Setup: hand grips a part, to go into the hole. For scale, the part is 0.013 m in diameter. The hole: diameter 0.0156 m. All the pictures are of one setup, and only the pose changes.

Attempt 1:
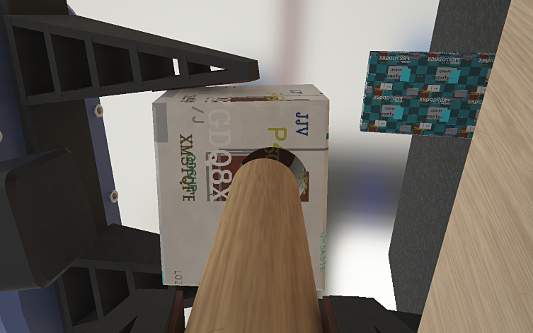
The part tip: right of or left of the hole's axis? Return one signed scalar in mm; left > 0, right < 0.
1.6

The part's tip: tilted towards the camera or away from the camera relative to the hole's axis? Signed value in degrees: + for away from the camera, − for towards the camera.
3
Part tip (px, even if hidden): (264, 189)
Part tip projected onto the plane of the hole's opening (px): (262, 171)

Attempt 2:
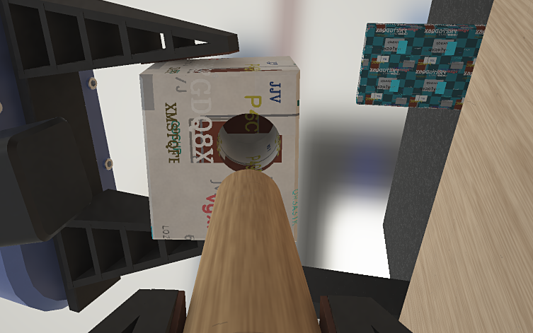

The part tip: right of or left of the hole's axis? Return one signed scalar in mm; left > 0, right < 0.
0.2

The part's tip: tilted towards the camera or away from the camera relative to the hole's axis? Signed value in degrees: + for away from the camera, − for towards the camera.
9
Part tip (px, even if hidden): (248, 200)
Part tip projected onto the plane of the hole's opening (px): (247, 160)

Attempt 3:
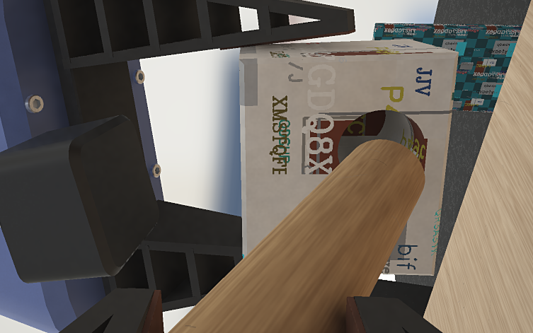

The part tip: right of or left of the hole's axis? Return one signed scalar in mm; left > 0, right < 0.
0.6

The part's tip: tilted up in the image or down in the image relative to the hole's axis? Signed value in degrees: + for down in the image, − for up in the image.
-2
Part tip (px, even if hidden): (384, 173)
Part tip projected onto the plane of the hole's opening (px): (375, 162)

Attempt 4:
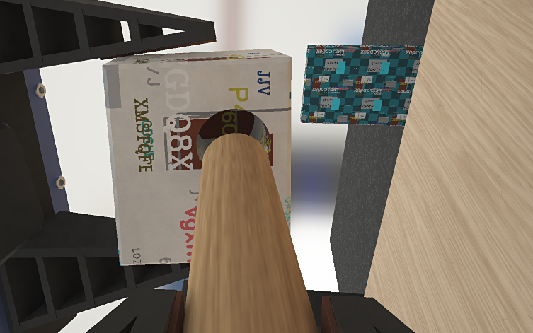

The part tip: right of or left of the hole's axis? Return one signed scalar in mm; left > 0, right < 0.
0.8

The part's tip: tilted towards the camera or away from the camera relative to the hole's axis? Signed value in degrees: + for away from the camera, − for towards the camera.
-2
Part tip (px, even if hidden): (235, 163)
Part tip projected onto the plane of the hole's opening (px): (232, 154)

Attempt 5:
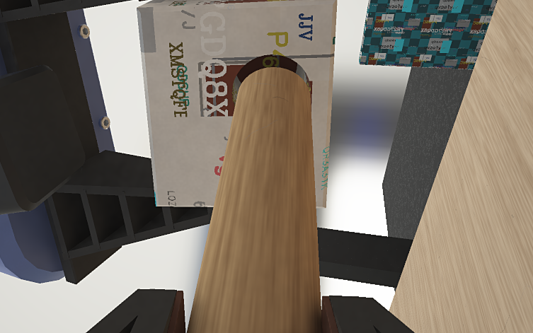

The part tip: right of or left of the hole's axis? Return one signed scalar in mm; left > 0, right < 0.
-0.3

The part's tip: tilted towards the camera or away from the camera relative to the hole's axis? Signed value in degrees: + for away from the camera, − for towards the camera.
-12
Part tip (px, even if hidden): (273, 97)
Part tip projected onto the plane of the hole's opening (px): (271, 84)

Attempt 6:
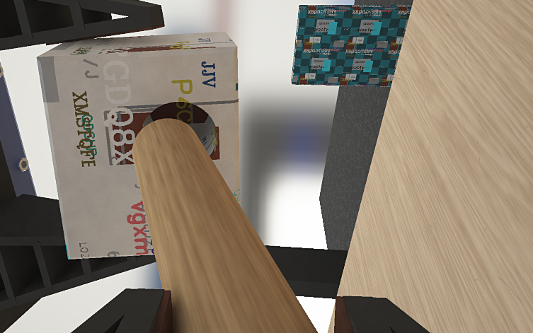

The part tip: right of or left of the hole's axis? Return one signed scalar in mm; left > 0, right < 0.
2.5

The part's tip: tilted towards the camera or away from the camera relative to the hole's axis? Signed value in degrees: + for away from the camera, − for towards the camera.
-2
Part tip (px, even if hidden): (165, 148)
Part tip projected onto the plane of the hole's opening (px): (166, 141)

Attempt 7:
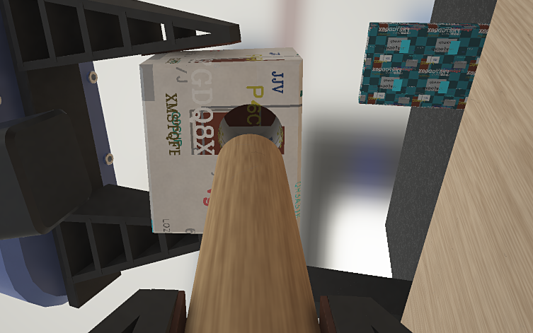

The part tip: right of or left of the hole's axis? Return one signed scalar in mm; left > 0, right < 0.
0.2

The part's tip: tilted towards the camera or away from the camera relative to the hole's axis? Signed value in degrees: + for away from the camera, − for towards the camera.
0
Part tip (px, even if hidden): (249, 164)
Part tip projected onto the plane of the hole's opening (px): (249, 133)
